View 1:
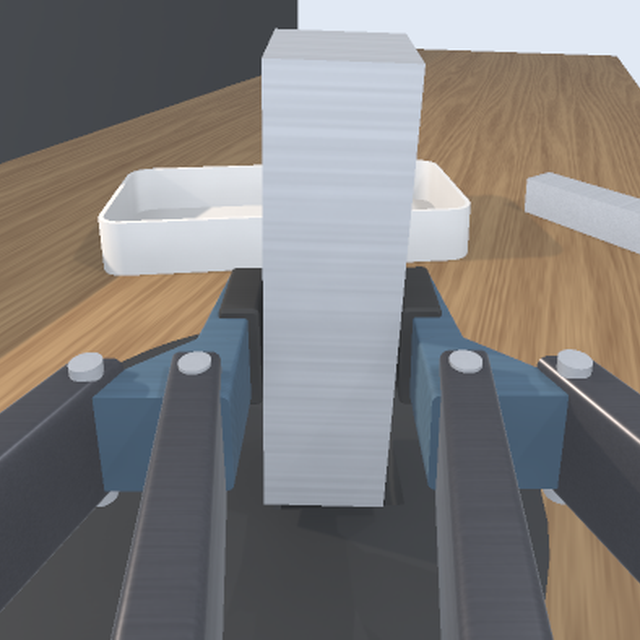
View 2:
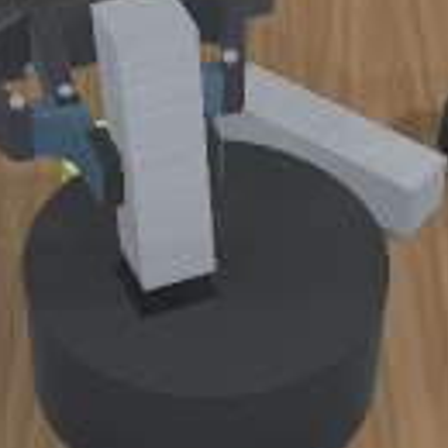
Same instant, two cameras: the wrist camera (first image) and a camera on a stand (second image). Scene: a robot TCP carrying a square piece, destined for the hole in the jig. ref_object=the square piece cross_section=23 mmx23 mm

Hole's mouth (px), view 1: [335, 457]
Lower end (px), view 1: [323, 456]
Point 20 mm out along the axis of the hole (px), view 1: [335, 378]
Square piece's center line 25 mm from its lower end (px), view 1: [328, 360]
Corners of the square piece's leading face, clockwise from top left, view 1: [273, 412], [374, 415], [383, 507], [263, 504]
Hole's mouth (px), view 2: [164, 279]
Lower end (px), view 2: [167, 258]
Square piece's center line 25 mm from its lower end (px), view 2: [161, 194]
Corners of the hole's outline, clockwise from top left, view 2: [110, 262], [187, 241], [220, 296], [141, 319]
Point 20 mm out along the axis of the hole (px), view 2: [164, 232]
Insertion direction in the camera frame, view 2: [-0.06, 0.63, 0.77]
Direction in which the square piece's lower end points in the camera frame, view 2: [0.02, 0.69, 0.72]
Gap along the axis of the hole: 4 mm
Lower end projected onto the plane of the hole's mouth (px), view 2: [167, 268]
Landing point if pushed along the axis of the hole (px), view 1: [324, 472]
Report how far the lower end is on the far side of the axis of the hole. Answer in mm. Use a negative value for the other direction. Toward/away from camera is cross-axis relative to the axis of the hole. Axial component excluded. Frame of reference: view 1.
-4
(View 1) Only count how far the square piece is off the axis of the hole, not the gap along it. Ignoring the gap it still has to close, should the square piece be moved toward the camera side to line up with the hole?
No
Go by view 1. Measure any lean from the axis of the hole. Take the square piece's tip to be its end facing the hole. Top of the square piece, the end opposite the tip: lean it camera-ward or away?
Away
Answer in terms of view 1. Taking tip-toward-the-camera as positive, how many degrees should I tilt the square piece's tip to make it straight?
5.4 degrees
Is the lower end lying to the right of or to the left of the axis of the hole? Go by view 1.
Left
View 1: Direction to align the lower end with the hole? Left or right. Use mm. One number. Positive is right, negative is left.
+3
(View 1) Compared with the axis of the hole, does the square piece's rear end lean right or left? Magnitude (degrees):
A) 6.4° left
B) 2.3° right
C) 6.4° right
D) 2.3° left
B
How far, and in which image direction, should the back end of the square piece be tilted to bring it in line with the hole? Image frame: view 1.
2.3° to the left
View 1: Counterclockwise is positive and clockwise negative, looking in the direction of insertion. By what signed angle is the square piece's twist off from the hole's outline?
-2.4°
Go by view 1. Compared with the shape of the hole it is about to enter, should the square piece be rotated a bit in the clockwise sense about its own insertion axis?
No
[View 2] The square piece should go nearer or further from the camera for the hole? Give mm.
Nearer, 5 mm.
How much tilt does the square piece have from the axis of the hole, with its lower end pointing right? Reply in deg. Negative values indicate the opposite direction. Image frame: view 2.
+4.0
